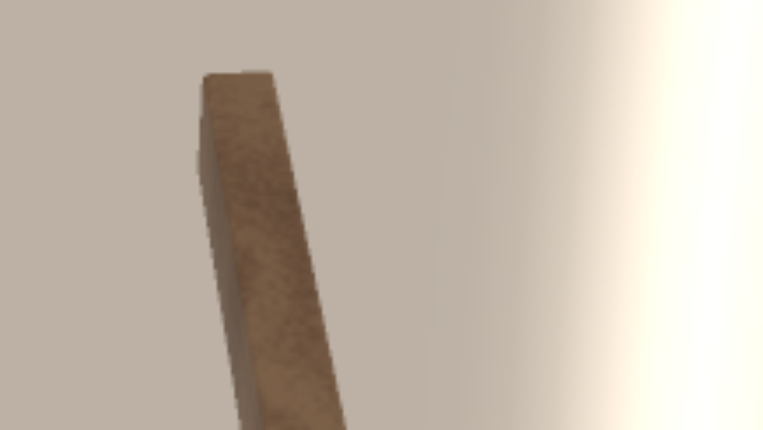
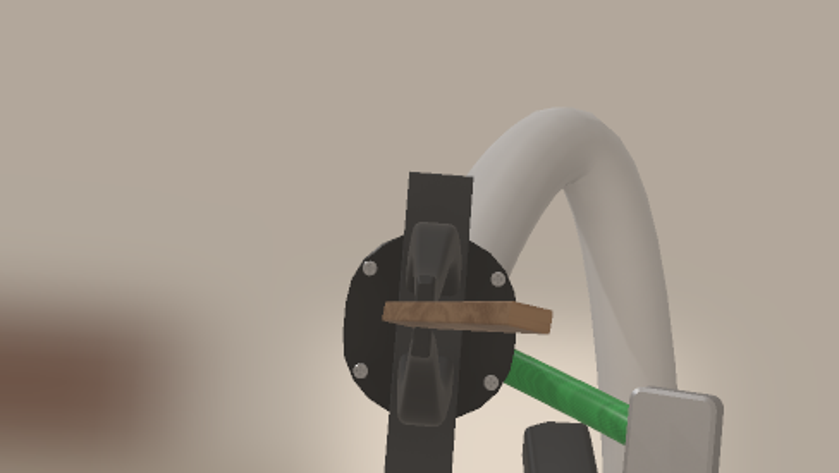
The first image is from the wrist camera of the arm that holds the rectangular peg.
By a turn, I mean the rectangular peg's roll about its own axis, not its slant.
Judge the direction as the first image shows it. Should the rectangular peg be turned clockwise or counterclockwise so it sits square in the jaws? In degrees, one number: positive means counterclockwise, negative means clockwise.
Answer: -7
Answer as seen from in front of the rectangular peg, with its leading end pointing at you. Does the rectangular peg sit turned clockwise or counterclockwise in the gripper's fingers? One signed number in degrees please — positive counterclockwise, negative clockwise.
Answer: -7
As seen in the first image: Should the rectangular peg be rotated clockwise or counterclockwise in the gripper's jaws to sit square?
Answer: Clockwise
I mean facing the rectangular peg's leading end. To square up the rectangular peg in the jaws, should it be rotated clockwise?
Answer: No
